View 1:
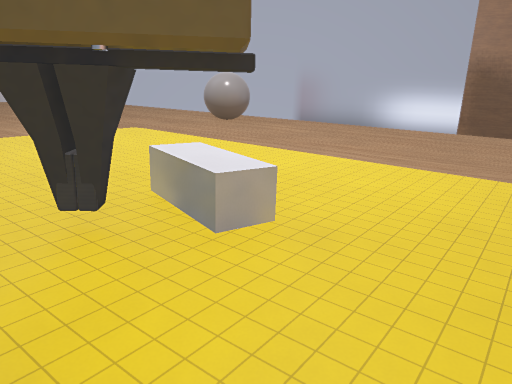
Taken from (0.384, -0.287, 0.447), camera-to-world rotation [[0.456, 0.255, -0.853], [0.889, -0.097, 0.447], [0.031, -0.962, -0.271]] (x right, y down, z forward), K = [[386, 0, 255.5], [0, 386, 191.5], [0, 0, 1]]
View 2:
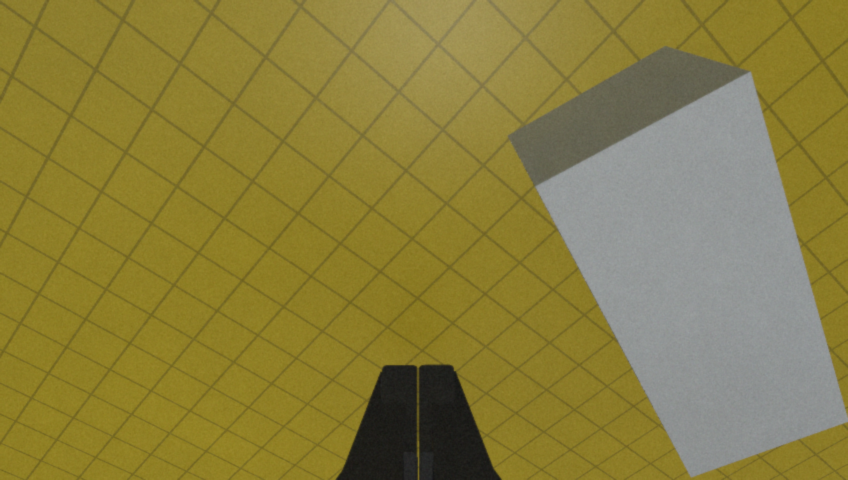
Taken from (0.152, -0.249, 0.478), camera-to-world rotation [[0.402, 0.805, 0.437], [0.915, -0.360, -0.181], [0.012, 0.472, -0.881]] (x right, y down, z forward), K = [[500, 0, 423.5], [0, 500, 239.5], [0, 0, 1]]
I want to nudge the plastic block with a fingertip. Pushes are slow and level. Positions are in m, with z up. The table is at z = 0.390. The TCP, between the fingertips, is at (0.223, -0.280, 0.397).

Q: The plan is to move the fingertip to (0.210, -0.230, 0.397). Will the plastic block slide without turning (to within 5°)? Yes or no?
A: No

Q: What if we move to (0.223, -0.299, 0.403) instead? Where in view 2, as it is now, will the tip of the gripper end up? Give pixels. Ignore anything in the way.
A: (339, 428)
